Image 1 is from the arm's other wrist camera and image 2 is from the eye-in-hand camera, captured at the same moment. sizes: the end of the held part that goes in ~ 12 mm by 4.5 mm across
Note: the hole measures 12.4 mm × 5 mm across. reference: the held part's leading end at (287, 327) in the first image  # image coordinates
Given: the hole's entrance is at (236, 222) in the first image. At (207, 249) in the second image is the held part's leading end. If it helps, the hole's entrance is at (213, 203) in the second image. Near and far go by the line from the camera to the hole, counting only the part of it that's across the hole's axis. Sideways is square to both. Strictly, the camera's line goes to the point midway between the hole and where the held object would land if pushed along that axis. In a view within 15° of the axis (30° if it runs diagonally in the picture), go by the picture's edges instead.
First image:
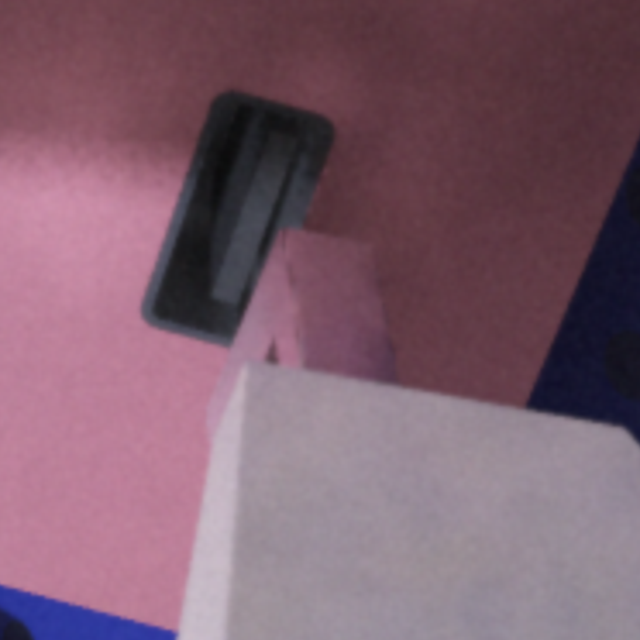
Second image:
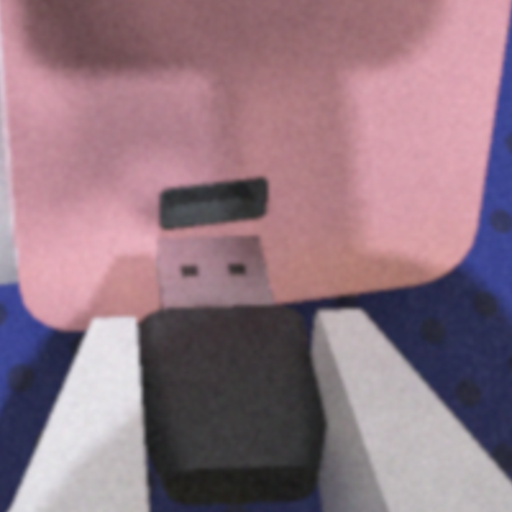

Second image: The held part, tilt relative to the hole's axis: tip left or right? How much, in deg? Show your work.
Tip at (207, 249)
30 mm back along its center line: (240, 475)
If it were straight, that would be at (291, 442)
The difference has a component of 61.6 px left
At about 10.88 px/mm, that's 61.6 / 10.88 = 5.7 mm
Its back end leans asin(5.7 / 30) = 11° that way, so its tip points right
Final answer: Right, 11 degrees
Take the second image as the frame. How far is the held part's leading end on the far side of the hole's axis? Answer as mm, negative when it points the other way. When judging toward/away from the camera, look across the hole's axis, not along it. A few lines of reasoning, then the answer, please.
The second image: tip at (207, 249), hole at (213, 203)
The first image: tip at (287, 327), hole at (236, 222)
Let g be the gap along the axis, d the offset away from the second image's camera, and s the offset to the right in the second image
s ≈ -2.9 mm
In the second image it looks 4.5 mm out along the axis: 0.6 g + 0.8 d + 0.02 s = 4.5
In the first image it looks 2.3 mm across the axis (right is positive): 1.0 d - 0.05 s = 2.3
Solving: g = 4.7 mm, d = 2.2 mm
Final answer: 2.2
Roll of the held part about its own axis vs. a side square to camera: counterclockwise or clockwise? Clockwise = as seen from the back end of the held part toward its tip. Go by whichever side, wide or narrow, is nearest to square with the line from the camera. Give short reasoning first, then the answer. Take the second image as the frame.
Across its tip, its midline runs from (156, 251) to (258, 247)
Square to the camera, that would run from (156, 256) to (258, 242)
So it's rolled about 8° clockwise
Final answer: Clockwise
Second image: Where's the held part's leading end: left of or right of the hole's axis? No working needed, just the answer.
Left
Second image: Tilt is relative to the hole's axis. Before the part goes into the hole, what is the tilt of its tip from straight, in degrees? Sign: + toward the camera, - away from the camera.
+4°
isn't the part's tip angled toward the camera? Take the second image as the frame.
yes
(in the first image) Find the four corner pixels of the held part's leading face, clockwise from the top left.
(280, 222), (375, 240), (294, 426), (203, 410)
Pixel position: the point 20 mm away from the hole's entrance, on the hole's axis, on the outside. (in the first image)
(240, 476)
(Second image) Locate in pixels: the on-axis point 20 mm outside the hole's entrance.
(264, 310)
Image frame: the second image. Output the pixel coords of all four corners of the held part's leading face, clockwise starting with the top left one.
(156, 236), (259, 233), (257, 261), (156, 265)
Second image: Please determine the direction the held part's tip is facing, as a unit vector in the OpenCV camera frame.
[-0.02, -0.54, 0.84]
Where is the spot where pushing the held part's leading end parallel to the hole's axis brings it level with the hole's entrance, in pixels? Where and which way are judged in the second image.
(197, 226)
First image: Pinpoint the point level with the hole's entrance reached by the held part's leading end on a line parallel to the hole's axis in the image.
(285, 273)
